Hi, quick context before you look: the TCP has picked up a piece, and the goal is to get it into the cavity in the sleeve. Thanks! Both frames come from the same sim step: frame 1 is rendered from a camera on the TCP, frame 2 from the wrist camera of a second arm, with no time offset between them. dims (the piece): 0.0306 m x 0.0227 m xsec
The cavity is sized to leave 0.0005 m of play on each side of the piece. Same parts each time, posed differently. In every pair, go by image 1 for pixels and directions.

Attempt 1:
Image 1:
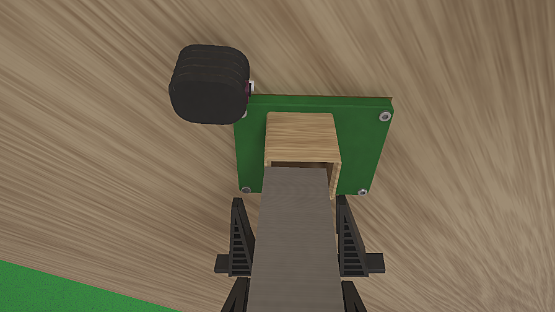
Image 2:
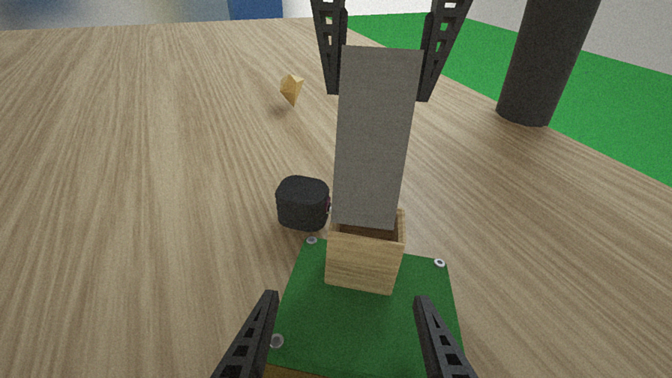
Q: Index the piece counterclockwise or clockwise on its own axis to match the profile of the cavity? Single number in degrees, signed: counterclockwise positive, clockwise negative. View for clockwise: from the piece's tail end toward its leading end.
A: -1
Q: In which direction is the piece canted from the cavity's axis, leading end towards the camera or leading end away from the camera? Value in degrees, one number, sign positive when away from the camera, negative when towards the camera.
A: 10
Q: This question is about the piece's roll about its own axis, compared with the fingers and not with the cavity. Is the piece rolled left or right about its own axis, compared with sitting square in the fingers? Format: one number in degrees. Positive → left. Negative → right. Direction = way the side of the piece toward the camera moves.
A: 0
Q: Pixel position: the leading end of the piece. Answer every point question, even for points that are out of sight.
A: [294, 185]
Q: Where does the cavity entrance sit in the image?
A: [301, 180]
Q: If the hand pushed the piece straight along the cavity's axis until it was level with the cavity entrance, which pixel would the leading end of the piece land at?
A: [294, 181]
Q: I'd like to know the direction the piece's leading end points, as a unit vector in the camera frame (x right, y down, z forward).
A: [0.03, -0.55, 0.83]

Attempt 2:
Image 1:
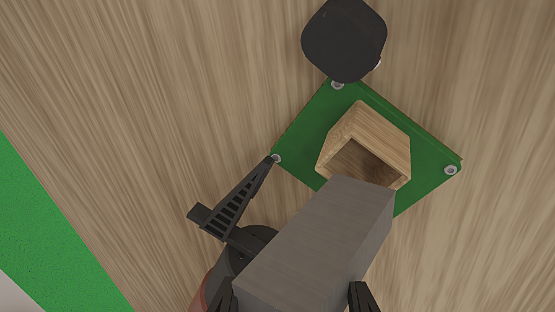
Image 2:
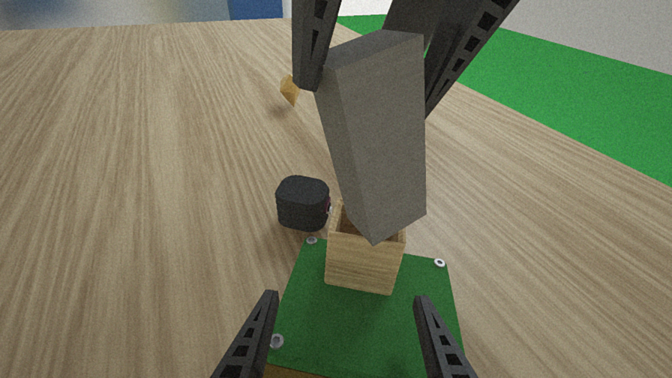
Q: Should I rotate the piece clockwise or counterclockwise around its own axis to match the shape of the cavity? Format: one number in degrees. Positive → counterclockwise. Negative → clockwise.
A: -38
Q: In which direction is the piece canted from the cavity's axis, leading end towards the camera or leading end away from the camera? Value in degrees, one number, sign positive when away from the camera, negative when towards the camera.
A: 1
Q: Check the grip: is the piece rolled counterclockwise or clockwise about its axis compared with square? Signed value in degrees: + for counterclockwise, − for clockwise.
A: 6
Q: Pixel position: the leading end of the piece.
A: [362, 199]
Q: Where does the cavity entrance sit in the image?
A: [360, 173]
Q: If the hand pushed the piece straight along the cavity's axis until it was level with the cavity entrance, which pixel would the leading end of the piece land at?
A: [364, 189]
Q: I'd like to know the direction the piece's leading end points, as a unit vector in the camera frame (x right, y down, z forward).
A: [0.56, -0.44, 0.70]

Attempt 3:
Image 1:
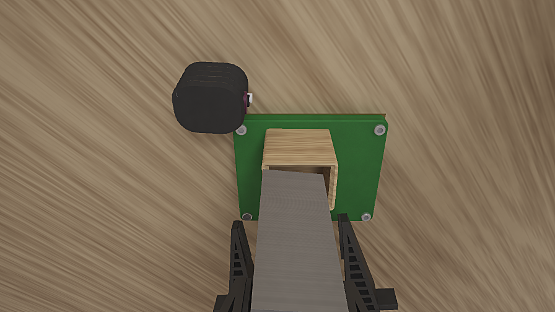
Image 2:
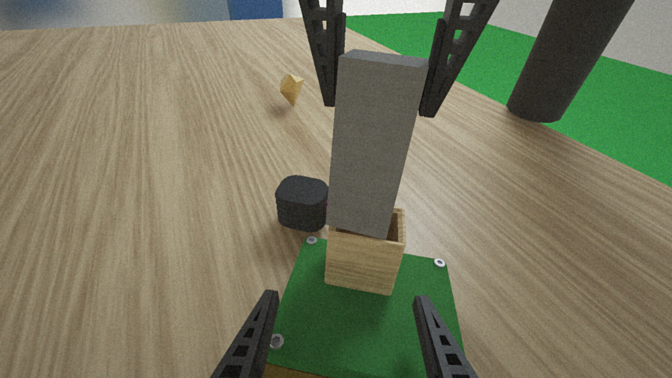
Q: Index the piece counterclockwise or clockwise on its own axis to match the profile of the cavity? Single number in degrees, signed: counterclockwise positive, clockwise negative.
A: 6
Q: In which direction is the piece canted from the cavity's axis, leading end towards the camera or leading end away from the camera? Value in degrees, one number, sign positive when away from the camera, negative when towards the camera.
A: 0
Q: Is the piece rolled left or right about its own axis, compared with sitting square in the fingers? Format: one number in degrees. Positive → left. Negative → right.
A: -5
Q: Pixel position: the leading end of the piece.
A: [290, 189]
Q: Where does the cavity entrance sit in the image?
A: [299, 187]
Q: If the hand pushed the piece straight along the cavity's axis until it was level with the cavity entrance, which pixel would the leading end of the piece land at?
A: [290, 189]
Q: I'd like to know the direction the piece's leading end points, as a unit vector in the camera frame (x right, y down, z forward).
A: [0.00, -0.51, 0.86]

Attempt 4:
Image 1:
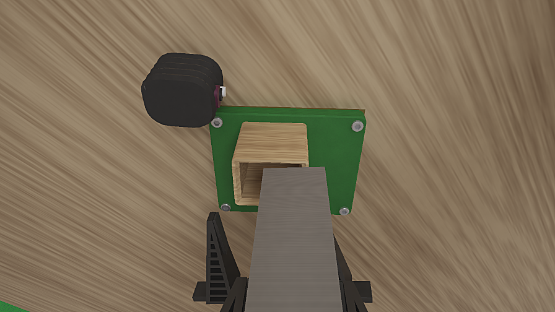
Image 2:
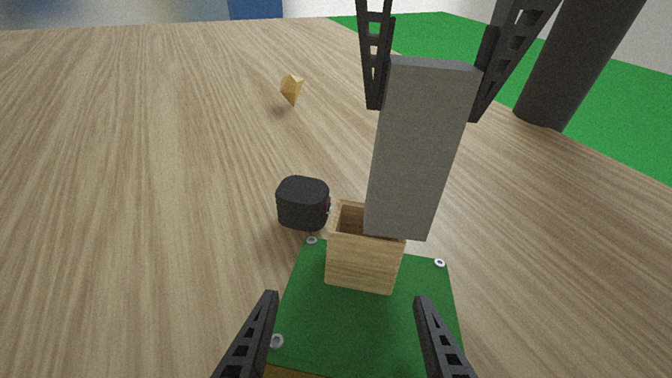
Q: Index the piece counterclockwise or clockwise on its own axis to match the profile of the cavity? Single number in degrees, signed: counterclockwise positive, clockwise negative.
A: -3
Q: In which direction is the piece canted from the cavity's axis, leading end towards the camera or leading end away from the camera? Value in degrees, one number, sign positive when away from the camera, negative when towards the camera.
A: 0
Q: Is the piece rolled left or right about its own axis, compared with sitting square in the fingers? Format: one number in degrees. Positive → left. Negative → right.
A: 3
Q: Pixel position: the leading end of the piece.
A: [294, 185]
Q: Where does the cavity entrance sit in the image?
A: [270, 184]
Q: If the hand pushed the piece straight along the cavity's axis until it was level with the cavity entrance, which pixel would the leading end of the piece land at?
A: [294, 184]
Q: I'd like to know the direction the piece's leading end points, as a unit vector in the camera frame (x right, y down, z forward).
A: [0.03, -0.55, 0.83]

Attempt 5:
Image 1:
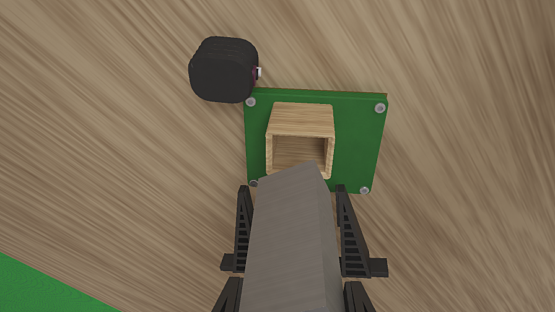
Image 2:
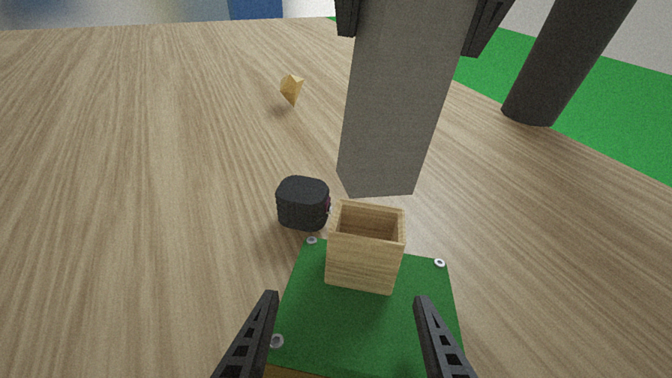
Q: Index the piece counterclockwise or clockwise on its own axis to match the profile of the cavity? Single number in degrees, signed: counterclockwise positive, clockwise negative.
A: -25
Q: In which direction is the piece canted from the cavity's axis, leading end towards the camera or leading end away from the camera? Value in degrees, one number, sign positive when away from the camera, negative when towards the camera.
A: 0
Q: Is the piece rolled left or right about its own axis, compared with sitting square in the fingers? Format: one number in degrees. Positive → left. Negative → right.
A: 25
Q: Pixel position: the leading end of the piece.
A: [294, 185]
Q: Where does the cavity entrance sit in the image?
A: [299, 156]
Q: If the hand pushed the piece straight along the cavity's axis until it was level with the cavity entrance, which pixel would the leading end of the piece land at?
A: [296, 159]
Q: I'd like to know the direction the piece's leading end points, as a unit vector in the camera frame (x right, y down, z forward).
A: [0.03, -0.55, 0.83]
